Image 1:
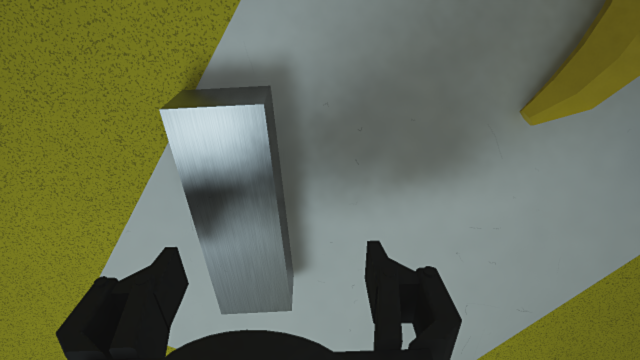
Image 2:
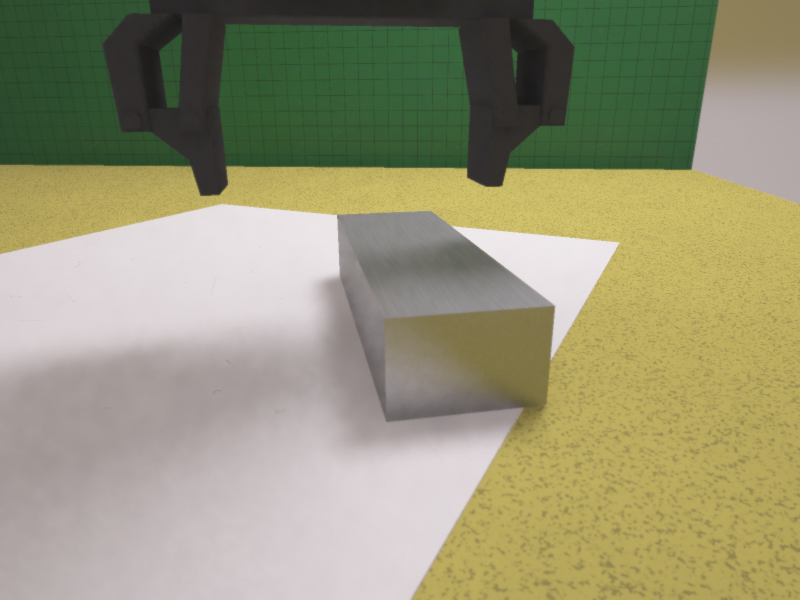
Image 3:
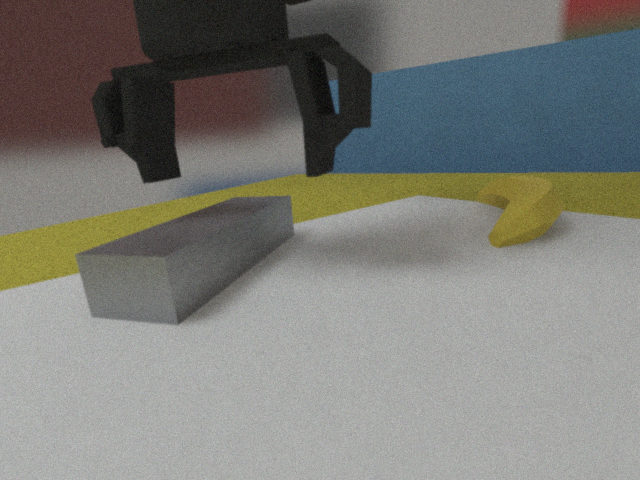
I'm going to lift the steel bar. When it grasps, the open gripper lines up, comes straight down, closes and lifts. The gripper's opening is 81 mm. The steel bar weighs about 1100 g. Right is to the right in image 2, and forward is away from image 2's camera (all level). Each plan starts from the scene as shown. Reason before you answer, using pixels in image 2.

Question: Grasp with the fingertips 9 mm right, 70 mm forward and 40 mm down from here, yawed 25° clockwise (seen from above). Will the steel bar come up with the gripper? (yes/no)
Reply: Open fingertips: (306, 246) and (475, 257)
Their height above the table: 7 mm
Way in: clear.
The fingers overlap it by 20 mm from their tips.
They meet a corner or a slope.
That's too steep for friction to hold.
Answer: no

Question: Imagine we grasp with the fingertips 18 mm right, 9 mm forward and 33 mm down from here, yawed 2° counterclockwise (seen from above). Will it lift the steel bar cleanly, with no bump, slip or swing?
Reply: Open fingertips: (294, 283) and (518, 269)
Their height above the table: 14 mm
Way in: clear.
The fingers overlap it by 13 mm from their tips.
Width at the pads: 41 mm
Once gripped, the pads press on it head-on.
Weight: about 1100 g
Center of mass: (415, 285), 9 mm horizontally from the middle of where it's gripped
The pads can hold that.
Answer: Yes.

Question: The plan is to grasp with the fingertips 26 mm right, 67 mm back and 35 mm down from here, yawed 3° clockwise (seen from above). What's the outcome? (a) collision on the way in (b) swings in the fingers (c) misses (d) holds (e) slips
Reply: Open fingertips: (273, 391) and (618, 371)
Their height above the table: 12 mm
Way in: clear.
The fingers overlap it by 15 mm from their tips.
Width at the pads: 41 mm
Once gripped, the pads press on it head-on.
Weight: about 1100 g
Center of mass: (415, 285), 61 mm horizontally from the middle of where it's gripped
That's more twist than the pads can resist.
Answer: b

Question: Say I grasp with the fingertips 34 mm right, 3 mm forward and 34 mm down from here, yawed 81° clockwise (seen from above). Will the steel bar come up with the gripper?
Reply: Open fingertips: (415, 254) and (512, 323)
Their height above the table: 13 mm
Way in: a finger hits the steel bar at (478, 282).
Answer: No

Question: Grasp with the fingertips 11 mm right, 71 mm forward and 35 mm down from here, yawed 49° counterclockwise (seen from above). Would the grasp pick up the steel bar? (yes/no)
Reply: Open fingertips: (339, 261) and (434, 224)
Their height above the table: 12 mm
Way in: a finger hits the steel bar at (344, 231).
Answer: no
